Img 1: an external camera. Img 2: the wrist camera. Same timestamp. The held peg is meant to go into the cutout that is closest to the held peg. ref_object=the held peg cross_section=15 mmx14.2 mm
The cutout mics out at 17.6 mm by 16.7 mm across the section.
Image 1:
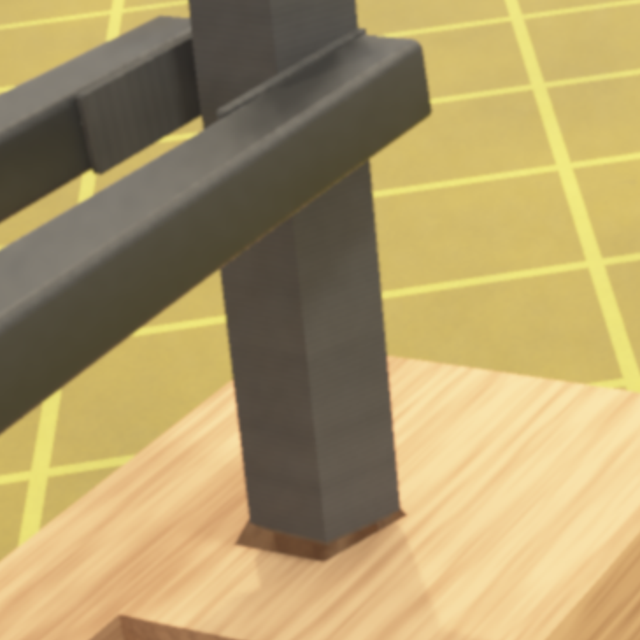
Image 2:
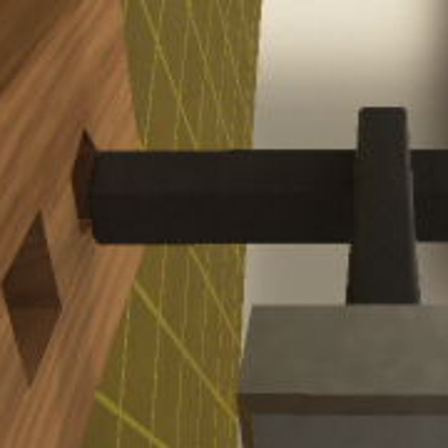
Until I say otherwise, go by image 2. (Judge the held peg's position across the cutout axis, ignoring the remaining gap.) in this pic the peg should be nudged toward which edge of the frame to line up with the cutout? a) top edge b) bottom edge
a
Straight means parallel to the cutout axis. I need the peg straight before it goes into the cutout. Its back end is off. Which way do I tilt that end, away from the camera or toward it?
Toward the camera.
